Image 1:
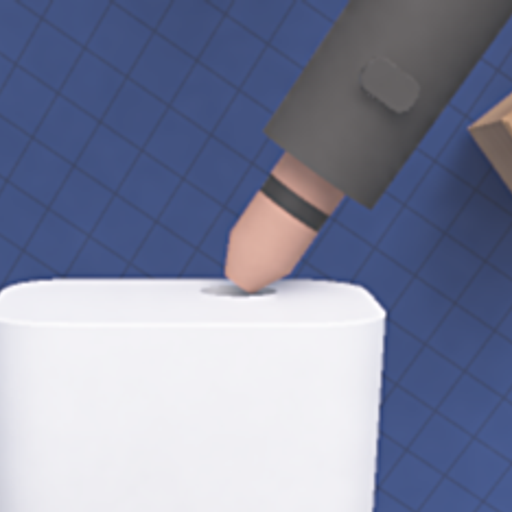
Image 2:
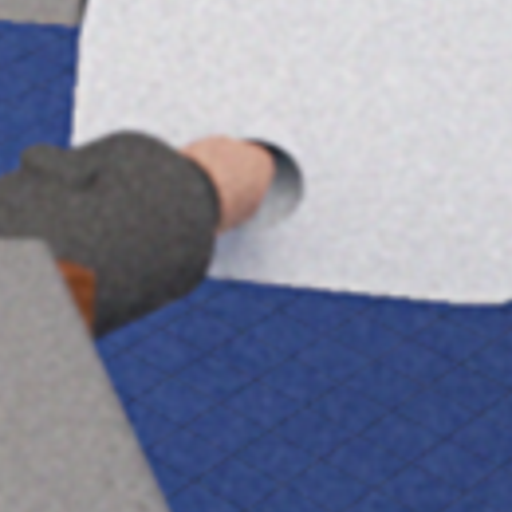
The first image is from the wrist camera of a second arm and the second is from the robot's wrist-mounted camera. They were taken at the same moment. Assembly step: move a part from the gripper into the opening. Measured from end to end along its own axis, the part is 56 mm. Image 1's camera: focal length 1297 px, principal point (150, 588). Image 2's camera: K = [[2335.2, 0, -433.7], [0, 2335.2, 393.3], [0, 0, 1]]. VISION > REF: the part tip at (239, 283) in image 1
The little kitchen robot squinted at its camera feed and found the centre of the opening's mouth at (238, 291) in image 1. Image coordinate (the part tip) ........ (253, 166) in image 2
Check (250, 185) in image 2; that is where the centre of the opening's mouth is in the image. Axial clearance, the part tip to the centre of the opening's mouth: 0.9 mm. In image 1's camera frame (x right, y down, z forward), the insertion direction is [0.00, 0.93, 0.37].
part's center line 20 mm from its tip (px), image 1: (388, 68)
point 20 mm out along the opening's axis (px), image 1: (244, 34)
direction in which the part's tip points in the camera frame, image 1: [-0.55, 0.75, 0.36]
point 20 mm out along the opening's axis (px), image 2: (232, 346)
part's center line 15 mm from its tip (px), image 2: (95, 237)
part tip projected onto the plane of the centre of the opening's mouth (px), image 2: (254, 160)
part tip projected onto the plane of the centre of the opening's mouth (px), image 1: (238, 294)
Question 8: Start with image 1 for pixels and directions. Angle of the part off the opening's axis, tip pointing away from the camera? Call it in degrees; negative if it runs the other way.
2
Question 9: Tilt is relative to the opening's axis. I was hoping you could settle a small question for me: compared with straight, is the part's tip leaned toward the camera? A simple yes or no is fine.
No
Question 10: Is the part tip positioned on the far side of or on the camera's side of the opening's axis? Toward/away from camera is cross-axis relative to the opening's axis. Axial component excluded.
camera's side
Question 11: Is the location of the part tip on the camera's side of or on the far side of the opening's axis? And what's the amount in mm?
camera's side, 2 mm
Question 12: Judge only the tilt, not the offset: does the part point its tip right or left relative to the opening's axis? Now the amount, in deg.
left, 34°
